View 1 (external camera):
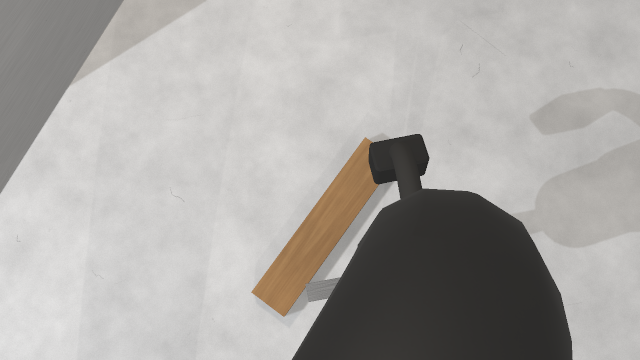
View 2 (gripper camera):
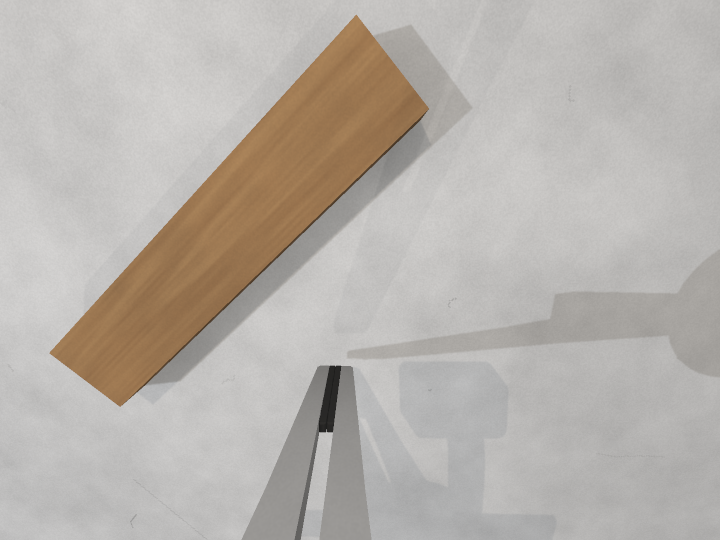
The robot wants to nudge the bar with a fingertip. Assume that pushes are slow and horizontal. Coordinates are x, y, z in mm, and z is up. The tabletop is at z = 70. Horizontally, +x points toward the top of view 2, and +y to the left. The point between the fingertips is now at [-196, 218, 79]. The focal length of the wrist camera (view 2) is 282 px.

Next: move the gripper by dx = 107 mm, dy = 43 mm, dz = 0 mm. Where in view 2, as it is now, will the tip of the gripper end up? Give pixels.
[204, 94]

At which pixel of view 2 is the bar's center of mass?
[227, 241]

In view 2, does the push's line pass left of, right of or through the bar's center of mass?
Right of it

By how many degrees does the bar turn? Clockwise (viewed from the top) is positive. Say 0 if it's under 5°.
-34
